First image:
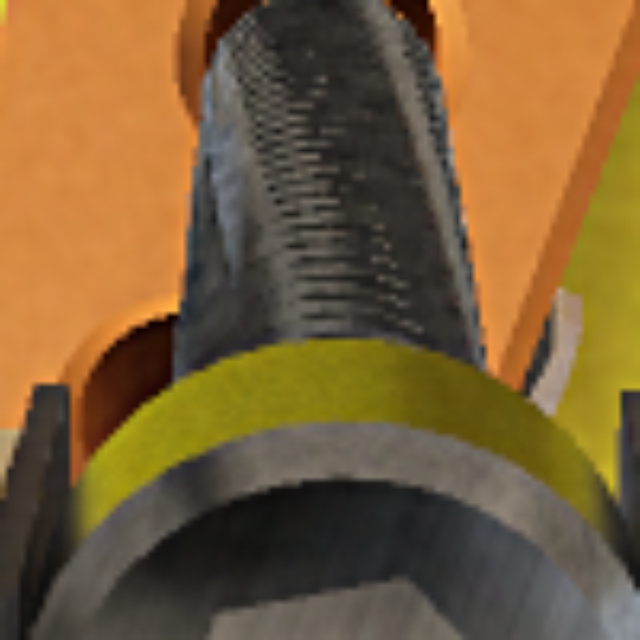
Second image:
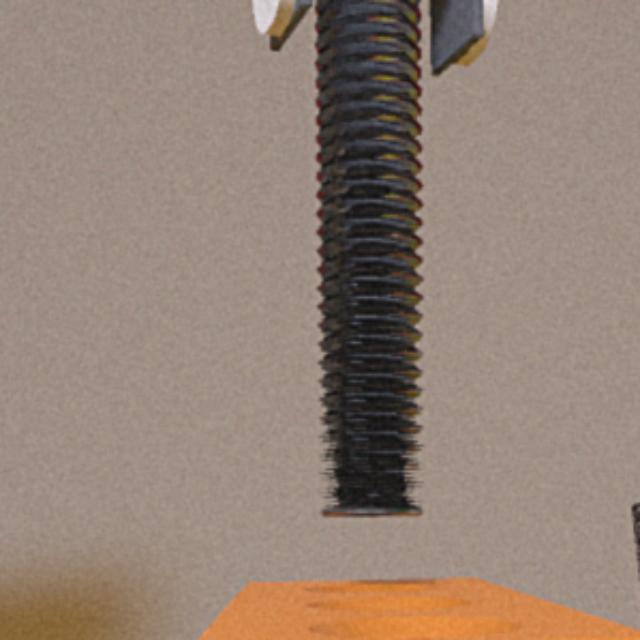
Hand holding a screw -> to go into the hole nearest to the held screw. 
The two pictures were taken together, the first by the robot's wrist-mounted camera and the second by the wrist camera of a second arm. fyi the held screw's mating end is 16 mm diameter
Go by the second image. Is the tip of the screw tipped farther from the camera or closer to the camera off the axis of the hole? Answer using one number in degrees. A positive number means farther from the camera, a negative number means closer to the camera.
-0.2
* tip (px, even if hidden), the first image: (322, 97)
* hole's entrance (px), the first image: (322, 58)
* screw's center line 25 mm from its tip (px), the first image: (326, 210)
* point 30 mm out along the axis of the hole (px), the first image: (321, 183)
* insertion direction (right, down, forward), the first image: [0.00, -0.23, 0.97]
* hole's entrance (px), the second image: (373, 588)
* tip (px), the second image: (371, 516)
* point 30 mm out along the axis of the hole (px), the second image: (369, 385)
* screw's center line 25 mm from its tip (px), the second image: (370, 347)
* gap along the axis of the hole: 10.6 mm
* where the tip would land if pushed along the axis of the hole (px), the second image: (373, 588)
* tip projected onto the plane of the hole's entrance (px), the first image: (322, 57)
